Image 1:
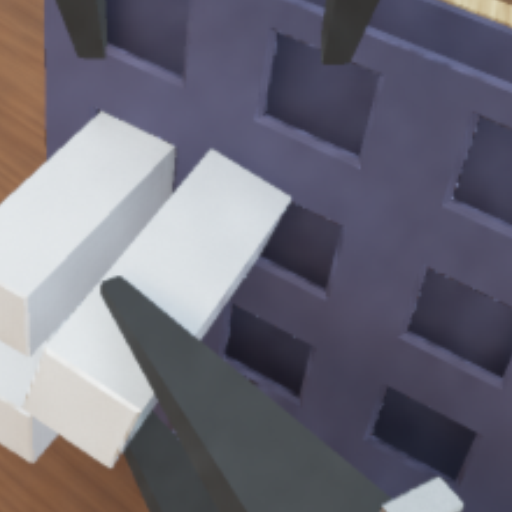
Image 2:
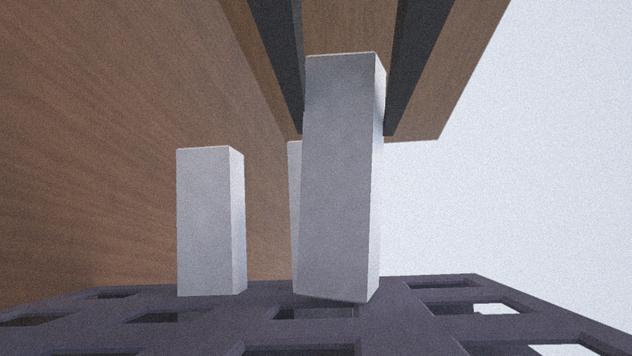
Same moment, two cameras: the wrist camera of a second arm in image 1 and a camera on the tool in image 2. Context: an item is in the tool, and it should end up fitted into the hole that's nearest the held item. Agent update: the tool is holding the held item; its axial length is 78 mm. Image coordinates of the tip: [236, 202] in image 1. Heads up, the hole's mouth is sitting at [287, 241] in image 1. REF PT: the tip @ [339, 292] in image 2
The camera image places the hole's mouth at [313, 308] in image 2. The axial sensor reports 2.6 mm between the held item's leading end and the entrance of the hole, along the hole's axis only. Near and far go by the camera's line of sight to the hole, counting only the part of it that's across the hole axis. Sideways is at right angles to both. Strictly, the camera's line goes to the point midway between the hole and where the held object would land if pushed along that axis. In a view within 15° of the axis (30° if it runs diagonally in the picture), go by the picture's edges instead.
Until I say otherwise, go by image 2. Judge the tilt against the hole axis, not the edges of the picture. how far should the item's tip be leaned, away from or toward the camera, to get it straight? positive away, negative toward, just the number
-5°
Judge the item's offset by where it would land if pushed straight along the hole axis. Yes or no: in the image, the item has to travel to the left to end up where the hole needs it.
Yes
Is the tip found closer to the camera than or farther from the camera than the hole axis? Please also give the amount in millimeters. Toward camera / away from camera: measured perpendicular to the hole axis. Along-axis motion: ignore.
13 mm farther
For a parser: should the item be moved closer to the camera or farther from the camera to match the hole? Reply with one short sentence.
It should be moved closer to the camera.
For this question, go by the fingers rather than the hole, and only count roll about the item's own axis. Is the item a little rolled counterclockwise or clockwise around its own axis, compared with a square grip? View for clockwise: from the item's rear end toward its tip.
clockwise
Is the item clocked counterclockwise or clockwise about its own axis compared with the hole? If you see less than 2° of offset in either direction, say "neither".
clockwise
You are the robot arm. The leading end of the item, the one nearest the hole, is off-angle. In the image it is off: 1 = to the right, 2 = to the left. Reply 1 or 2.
2
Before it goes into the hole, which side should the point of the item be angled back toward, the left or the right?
It should be angled back toward the right.
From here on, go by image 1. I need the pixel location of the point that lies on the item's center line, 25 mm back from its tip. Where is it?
[192, 260]
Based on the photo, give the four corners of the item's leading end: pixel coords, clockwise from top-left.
[214, 150], [289, 196], [258, 251], [187, 207]
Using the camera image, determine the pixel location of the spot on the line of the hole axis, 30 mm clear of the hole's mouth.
[226, 317]
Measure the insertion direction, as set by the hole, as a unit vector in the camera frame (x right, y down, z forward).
[0.56, -0.57, 0.60]
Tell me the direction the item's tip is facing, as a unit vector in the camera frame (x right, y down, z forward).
[0.48, -0.53, 0.69]
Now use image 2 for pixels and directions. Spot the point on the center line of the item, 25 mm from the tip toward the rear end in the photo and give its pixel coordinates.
[342, 217]
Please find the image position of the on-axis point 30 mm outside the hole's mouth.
[308, 210]
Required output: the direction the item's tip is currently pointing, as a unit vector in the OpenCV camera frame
[-0.04, 1.00, -0.02]
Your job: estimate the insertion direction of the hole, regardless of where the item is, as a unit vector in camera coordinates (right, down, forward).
[0.05, 0.99, -0.11]
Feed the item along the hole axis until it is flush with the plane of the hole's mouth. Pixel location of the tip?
[340, 300]
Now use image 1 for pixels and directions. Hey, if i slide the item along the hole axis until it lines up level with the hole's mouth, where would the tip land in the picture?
[241, 196]
